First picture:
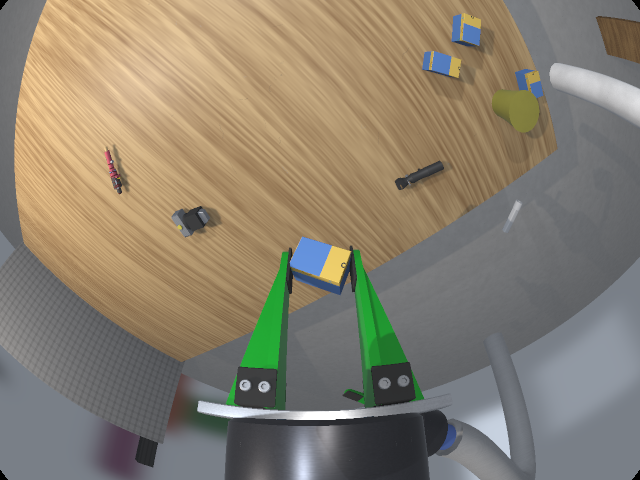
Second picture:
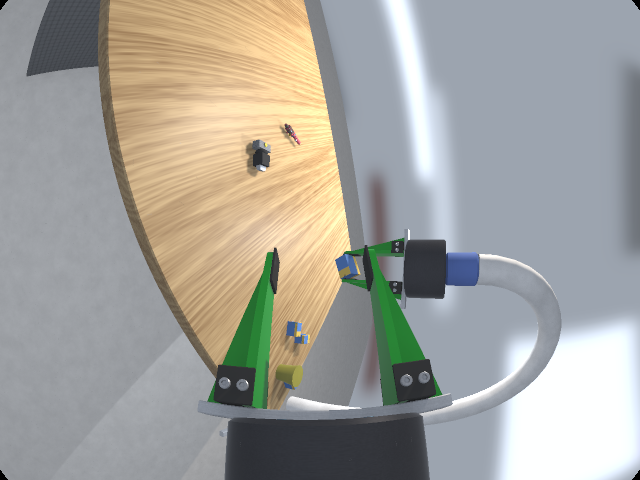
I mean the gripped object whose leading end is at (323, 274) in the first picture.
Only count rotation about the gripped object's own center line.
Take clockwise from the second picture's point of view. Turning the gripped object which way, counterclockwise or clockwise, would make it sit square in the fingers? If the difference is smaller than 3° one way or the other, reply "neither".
clockwise

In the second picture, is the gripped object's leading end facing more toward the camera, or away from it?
toward

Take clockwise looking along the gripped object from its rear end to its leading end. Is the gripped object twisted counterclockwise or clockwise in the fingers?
clockwise

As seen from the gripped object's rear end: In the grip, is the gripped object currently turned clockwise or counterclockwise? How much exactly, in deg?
23° clockwise
